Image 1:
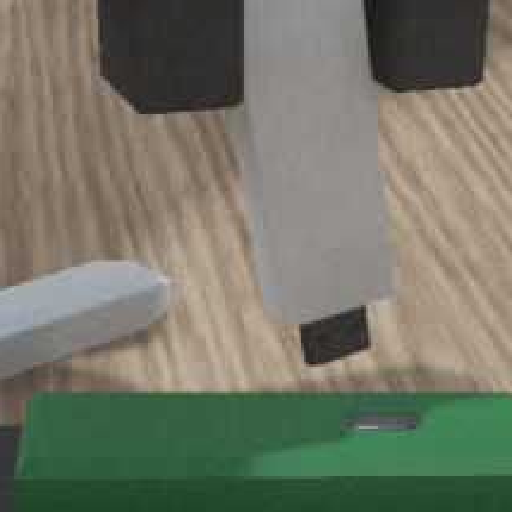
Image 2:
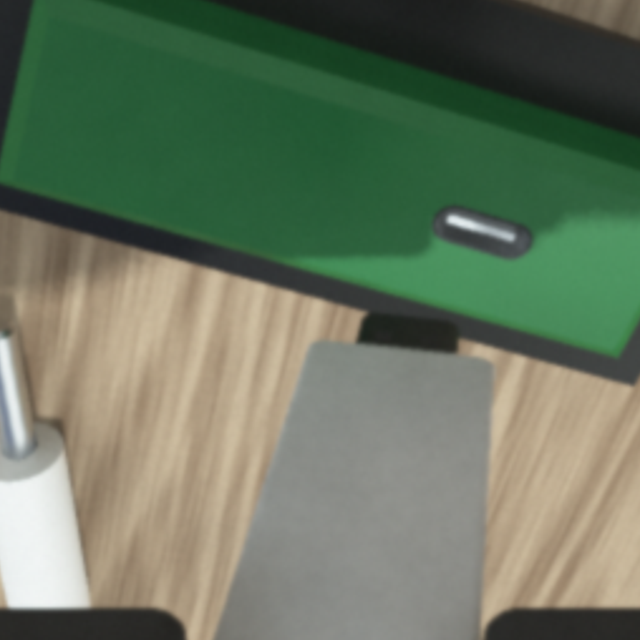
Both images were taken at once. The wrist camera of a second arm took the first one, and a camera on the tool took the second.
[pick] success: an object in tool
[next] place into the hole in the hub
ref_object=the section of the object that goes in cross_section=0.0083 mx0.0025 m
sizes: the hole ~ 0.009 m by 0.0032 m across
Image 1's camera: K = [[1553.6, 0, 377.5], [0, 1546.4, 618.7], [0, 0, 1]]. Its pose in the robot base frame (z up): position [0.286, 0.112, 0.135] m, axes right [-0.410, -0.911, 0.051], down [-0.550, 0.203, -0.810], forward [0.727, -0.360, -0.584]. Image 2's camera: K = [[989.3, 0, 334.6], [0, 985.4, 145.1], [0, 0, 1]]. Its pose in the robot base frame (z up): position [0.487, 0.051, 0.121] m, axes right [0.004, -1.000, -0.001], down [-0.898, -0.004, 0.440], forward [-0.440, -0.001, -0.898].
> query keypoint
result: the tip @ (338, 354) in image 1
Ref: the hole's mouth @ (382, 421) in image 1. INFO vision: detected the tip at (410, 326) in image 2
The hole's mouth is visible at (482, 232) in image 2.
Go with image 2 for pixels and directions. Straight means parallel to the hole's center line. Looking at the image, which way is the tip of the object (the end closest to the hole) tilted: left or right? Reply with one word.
right

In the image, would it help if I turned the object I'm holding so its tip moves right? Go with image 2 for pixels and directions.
No

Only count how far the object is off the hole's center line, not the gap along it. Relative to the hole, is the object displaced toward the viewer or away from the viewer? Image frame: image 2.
Away from the viewer

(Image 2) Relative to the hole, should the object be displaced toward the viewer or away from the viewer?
Toward the viewer

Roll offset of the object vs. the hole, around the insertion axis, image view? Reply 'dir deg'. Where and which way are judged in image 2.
ccw 18.7

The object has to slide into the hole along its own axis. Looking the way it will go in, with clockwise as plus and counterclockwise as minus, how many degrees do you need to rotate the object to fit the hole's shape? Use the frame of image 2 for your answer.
+18.7°
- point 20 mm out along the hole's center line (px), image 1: (391, 270)
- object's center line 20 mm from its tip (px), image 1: (315, 195)
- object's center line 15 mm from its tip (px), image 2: (386, 454)
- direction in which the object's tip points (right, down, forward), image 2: [0.18, -0.44, 0.88]
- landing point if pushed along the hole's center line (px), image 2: (401, 253)
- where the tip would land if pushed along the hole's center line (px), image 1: (334, 439)

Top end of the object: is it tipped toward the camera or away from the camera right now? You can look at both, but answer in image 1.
toward

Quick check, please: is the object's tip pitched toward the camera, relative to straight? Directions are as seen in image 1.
No
